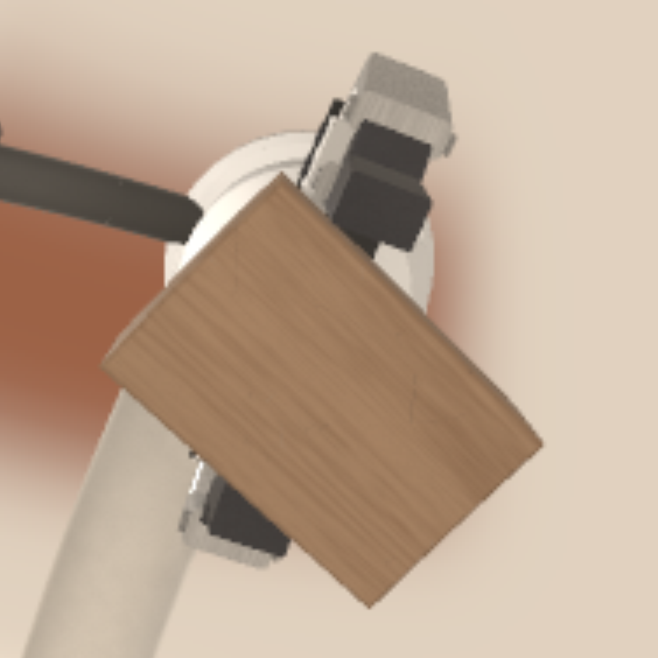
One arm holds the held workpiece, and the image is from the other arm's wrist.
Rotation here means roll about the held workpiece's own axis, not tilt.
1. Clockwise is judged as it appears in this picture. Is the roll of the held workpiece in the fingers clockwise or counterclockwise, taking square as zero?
Clockwise
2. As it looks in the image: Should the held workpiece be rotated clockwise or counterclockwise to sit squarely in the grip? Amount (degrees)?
Counterclockwise, 24°
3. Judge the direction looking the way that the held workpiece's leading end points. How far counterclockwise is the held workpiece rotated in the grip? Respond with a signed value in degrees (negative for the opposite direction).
24
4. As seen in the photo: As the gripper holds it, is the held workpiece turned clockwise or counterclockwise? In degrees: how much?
Clockwise, 24°
